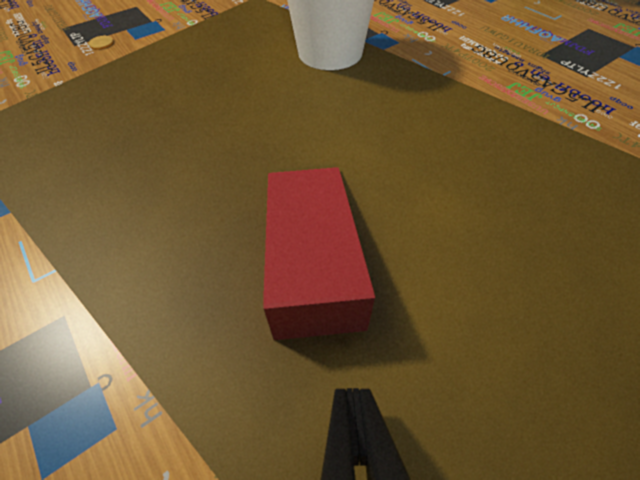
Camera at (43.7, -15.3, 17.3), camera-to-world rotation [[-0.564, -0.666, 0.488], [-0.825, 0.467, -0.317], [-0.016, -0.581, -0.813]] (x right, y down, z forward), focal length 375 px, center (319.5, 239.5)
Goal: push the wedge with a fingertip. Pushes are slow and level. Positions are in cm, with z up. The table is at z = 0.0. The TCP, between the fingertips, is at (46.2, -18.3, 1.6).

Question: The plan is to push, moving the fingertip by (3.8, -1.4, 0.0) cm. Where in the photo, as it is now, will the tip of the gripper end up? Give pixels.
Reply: (327, 302)

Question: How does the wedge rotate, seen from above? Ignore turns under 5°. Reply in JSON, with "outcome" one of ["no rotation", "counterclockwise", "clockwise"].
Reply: {"outcome": "no rotation"}

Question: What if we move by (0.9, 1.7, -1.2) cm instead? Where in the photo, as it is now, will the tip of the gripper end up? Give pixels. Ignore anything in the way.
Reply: (305, 404)

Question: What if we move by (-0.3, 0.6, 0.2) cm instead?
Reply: (344, 408)
